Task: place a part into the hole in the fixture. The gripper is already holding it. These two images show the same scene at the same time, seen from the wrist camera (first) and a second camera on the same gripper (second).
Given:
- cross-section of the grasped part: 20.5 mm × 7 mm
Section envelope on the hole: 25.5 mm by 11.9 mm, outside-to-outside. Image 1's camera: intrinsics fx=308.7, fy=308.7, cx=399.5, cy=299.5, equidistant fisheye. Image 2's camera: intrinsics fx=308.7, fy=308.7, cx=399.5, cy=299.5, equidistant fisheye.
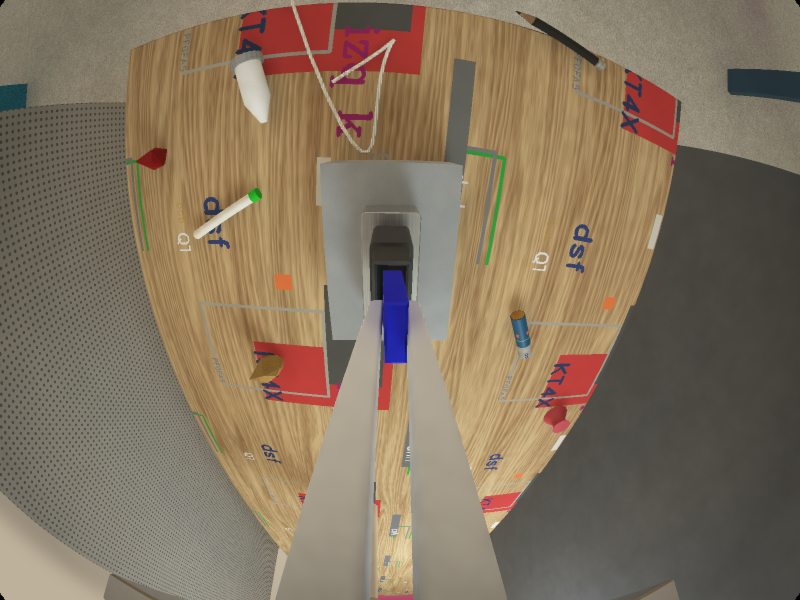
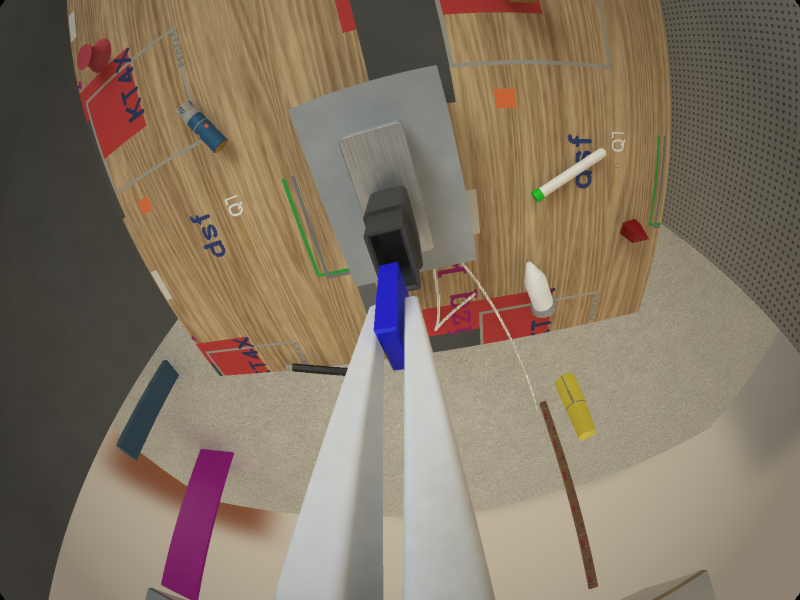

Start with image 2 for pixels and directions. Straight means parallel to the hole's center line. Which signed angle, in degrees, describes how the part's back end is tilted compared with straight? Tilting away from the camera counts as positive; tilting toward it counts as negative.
+6.2°
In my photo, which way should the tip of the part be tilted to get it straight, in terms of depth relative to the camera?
Away from the camera
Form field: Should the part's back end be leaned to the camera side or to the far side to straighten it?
The back end should be leaned 6.2° to the camera side.
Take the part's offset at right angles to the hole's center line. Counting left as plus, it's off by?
-1 mm
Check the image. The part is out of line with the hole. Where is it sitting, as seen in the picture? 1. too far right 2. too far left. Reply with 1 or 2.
1
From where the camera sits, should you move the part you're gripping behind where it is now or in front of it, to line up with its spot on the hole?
In front
